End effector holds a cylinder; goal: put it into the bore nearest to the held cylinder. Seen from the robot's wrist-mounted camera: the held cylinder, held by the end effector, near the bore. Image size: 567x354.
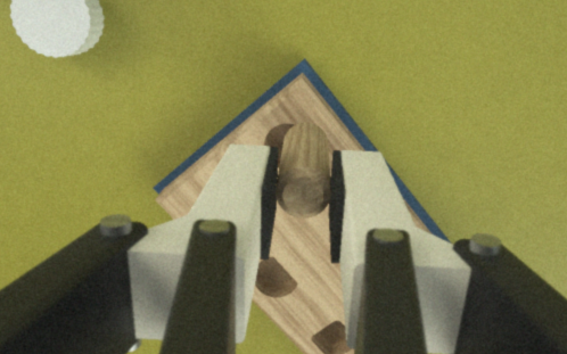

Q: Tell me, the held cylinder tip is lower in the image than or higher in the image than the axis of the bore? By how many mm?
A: Higher, 2 mm
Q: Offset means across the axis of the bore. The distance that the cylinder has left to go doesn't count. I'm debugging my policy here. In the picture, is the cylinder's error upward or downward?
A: Upward
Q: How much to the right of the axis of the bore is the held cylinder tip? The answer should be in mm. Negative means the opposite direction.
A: 6
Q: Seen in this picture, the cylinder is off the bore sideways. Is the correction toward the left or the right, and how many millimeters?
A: Toward the left, 6 mm
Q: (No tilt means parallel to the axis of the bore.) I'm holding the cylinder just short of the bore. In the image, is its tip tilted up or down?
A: Up
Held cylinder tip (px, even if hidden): (306, 142)
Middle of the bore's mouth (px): (287, 147)
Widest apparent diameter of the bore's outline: 48 px
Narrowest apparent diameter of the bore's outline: 46 px
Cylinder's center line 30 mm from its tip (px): (304, 180)
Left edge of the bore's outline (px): (263, 146)
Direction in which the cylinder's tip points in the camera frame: [0.01, -0.43, 0.90]
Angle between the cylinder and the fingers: 0°
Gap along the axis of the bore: 3 mm
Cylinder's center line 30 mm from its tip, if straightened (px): (302, 173)
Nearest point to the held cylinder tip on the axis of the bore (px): (286, 149)
